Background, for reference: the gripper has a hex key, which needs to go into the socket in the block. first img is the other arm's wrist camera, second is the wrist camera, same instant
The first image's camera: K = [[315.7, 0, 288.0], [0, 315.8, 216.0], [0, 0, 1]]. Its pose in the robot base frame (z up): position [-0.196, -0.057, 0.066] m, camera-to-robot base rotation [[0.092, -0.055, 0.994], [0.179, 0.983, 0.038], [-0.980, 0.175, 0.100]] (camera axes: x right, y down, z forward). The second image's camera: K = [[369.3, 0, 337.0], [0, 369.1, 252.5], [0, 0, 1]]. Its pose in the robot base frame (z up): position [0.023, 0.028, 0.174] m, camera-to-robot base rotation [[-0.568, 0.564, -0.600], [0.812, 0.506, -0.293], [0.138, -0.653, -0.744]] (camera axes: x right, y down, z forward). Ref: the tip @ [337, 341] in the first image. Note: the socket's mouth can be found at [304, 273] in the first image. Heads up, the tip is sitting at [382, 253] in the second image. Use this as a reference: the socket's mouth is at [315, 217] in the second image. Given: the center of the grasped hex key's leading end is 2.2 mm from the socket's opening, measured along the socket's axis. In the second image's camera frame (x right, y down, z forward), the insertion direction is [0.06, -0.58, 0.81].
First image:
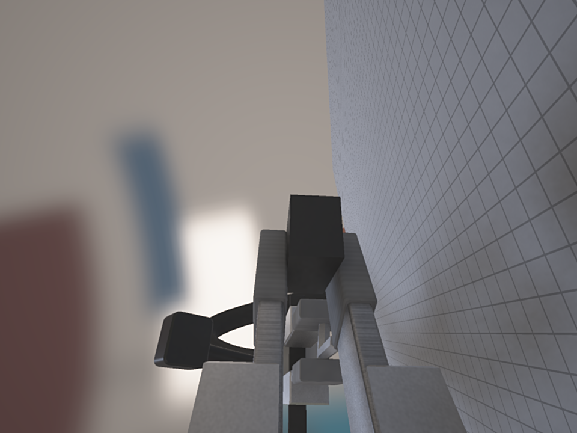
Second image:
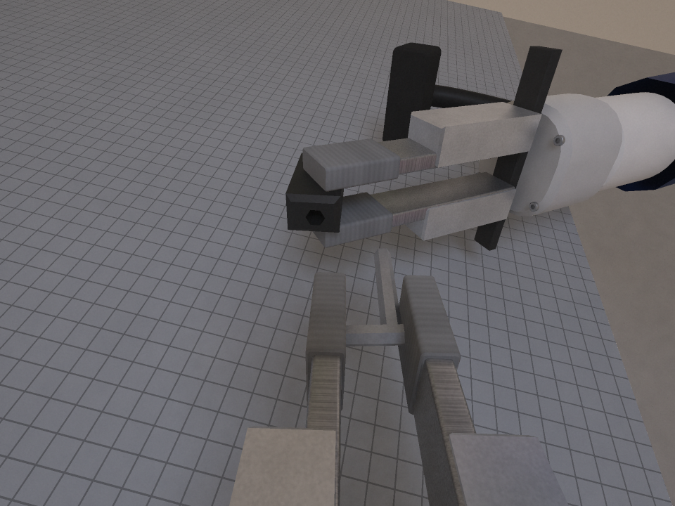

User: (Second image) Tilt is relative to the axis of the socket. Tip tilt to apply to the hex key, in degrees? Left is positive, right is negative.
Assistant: -2°

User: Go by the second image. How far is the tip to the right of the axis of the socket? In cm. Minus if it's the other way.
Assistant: 2.67

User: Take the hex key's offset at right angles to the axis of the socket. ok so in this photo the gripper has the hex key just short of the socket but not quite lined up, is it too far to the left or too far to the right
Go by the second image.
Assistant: too far to the right

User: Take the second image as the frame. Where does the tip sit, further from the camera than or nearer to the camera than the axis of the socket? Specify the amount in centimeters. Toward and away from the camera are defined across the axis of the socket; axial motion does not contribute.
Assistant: 1.31 cm further

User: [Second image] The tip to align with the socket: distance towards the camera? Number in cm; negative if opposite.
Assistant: 1.31
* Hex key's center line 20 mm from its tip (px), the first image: [329, 348]
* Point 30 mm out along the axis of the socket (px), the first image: [298, 291]
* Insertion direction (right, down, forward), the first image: [0.05, -0.46, -0.88]
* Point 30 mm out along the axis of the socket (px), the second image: [304, 265]
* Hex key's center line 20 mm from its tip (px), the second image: [386, 287]
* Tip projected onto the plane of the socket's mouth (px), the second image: [381, 250]
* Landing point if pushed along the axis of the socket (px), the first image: [338, 340]

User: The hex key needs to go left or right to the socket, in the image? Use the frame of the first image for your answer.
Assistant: Left
